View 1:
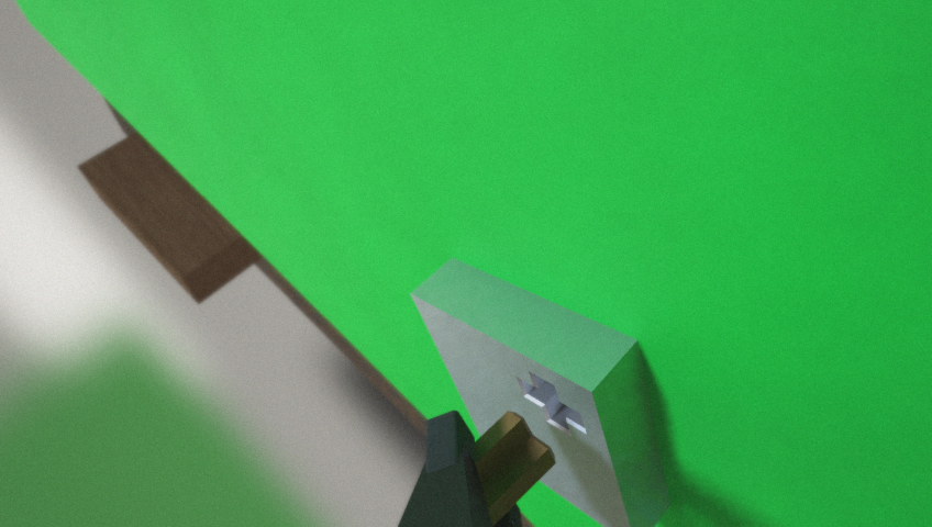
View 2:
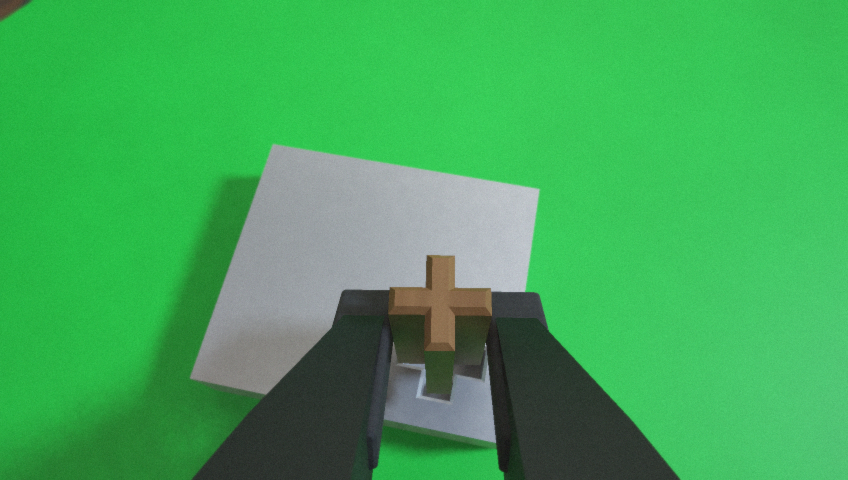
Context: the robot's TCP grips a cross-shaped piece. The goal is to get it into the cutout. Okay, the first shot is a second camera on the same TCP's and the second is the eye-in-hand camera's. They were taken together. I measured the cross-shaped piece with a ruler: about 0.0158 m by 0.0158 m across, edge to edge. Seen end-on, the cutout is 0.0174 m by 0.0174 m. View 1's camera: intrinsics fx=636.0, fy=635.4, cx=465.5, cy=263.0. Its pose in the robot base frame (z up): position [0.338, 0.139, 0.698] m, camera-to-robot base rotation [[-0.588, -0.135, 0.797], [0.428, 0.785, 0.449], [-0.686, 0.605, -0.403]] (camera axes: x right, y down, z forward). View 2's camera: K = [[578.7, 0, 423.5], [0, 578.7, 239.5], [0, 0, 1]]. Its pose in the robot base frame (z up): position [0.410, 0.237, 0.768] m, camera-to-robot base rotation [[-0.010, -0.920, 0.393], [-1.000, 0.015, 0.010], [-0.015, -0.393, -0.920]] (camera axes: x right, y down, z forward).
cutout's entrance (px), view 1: (550,404)
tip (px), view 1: (531,436)
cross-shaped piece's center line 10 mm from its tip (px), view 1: (498,468)
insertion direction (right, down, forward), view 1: [0.69, -0.61, 0.40]
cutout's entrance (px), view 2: (442,356)
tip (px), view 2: (439,354)
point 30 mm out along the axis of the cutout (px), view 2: (445,317)
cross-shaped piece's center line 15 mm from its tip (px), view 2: (439,328)
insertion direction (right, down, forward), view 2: [0.02, 0.39, 0.92]
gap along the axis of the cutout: 8.4 mm
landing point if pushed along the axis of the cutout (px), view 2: (439,362)
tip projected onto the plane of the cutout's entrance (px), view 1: (556,409)
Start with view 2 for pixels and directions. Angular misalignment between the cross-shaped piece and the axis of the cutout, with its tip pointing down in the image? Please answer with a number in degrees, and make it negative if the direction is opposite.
5
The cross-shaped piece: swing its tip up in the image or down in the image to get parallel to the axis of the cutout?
up
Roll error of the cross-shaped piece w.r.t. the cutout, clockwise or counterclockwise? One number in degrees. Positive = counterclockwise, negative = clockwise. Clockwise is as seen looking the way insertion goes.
10
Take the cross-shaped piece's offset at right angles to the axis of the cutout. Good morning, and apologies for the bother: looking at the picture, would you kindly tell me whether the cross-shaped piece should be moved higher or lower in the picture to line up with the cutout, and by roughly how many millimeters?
Higher, by 1.4 mm
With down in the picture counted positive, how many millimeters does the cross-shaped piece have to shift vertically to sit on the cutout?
-1.4 mm
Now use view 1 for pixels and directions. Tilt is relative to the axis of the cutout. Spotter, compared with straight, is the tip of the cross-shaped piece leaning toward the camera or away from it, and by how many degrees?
Toward the camera, 4°
